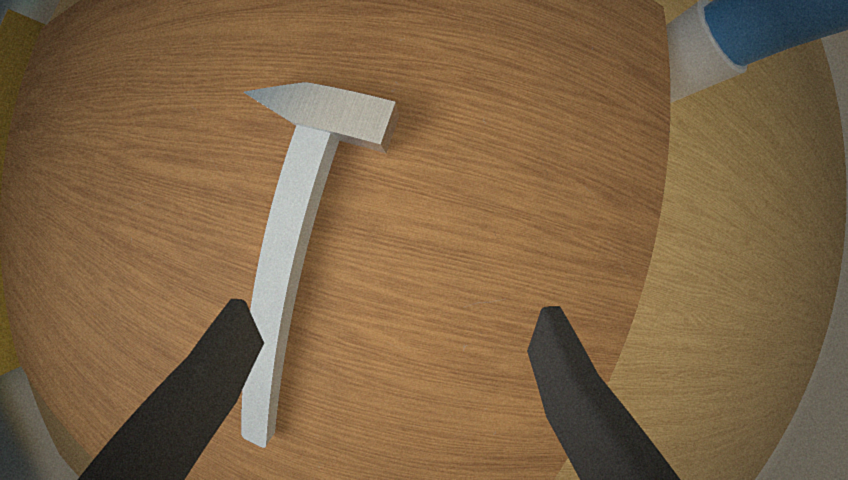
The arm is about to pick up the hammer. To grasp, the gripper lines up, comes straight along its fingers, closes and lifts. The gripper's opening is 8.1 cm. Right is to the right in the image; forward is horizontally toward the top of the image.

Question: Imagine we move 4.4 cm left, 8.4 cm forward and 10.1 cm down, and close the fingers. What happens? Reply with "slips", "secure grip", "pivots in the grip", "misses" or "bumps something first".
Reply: secure grip

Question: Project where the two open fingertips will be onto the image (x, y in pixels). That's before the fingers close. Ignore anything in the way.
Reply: (277, 136) and (402, 128)

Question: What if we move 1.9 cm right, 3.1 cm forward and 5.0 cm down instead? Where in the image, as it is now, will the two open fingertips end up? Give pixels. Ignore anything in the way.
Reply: (351, 216) and (539, 218)

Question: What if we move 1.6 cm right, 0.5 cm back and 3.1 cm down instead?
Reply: (334, 312) and (543, 312)
